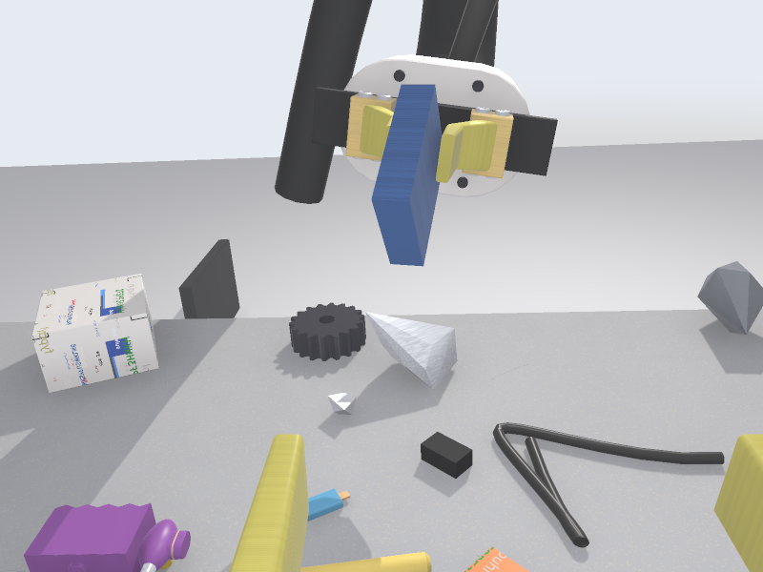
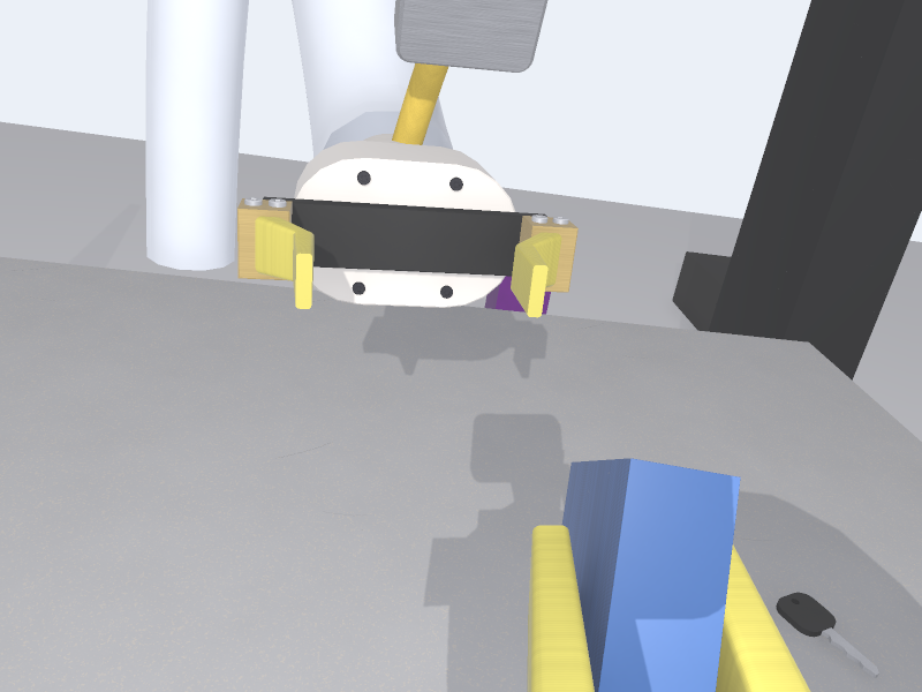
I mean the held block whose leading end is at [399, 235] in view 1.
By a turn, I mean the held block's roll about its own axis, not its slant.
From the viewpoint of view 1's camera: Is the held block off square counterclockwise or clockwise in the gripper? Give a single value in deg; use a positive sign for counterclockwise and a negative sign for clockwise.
9.8

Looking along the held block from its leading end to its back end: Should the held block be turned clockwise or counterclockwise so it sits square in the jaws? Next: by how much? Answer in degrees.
9.8° clockwise

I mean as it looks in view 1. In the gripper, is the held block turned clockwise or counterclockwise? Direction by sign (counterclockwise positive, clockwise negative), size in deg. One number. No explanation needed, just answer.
9.8

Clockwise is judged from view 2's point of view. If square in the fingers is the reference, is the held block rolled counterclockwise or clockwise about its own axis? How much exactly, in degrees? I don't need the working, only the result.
9.8° clockwise
